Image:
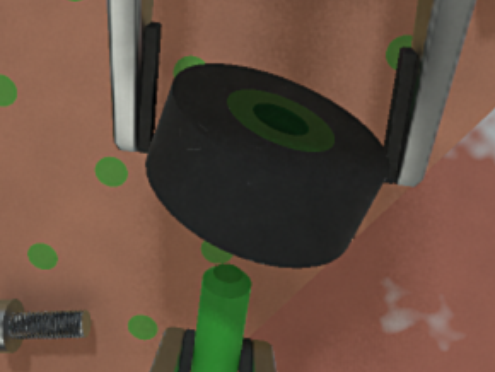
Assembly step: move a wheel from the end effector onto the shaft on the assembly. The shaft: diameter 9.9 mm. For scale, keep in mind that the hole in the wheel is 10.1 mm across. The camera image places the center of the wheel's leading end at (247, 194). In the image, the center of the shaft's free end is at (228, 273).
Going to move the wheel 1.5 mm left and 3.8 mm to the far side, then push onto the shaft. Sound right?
Not yet. Swing the wheel's tail end 13.2 degrees left, pivoting on its leading end. Then make that move, and guide it straight on.
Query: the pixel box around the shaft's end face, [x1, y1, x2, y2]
[213, 263, 242, 282]
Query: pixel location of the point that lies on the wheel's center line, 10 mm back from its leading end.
(268, 147)
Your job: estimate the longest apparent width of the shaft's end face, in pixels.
30
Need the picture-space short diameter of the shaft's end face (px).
19
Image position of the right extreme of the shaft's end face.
(242, 275)
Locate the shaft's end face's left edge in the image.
(213, 270)
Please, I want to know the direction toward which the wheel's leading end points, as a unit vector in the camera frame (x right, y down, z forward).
[-0.31, 0.85, 0.42]
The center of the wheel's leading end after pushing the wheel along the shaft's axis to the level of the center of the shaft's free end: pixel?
(233, 287)
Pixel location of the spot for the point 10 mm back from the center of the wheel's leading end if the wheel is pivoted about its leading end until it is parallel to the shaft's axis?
(255, 144)
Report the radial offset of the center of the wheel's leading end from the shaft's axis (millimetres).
4.1
